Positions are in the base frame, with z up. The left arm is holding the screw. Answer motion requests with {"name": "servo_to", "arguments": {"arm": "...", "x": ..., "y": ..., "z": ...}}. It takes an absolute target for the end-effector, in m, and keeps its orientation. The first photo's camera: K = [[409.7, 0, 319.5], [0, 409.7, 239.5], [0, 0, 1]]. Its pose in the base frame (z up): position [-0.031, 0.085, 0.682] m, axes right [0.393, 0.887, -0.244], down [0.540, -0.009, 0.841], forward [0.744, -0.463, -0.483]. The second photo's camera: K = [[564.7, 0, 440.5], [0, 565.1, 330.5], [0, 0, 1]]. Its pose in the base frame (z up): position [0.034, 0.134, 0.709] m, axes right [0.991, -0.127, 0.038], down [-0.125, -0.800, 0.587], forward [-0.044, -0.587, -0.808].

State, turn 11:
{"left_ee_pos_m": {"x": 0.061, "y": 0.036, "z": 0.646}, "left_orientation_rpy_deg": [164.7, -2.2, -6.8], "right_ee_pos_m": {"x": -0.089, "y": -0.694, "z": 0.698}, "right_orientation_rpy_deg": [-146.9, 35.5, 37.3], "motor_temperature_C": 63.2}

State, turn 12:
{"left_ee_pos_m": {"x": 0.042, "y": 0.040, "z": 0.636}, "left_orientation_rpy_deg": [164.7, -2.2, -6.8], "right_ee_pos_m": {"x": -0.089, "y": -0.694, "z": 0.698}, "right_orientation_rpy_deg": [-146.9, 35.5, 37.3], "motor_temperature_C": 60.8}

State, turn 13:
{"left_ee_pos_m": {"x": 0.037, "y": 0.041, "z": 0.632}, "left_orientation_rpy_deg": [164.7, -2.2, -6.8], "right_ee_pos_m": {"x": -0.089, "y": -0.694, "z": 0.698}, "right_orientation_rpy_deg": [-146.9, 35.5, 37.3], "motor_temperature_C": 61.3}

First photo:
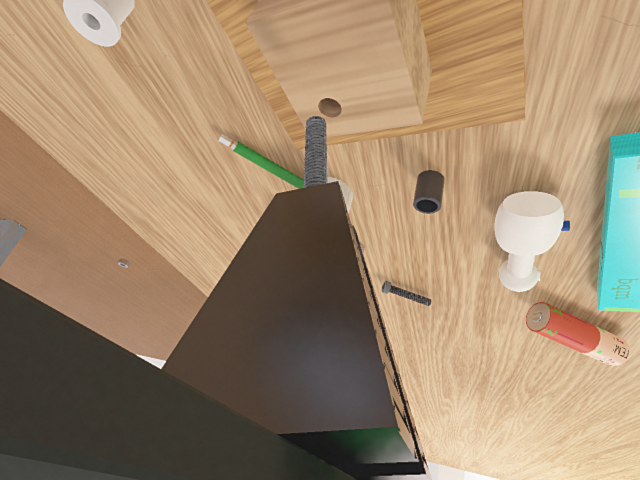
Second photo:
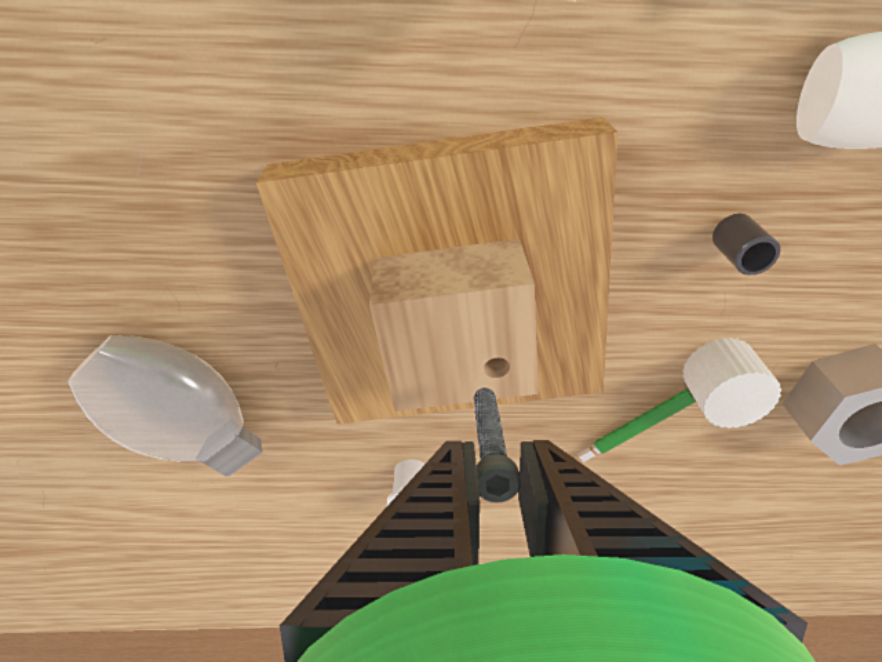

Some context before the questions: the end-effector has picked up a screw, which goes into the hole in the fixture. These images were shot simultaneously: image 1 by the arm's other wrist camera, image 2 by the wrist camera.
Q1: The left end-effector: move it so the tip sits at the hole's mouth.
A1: {"name": "servo_to", "arguments": {"arm": "left", "x": 0.042, "y": 0.040, "z": 0.620}}
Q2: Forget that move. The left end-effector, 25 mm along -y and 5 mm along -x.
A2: {"name": "servo_to", "arguments": {"arm": "left", "x": 0.032, "y": 0.016, "z": 0.632}}
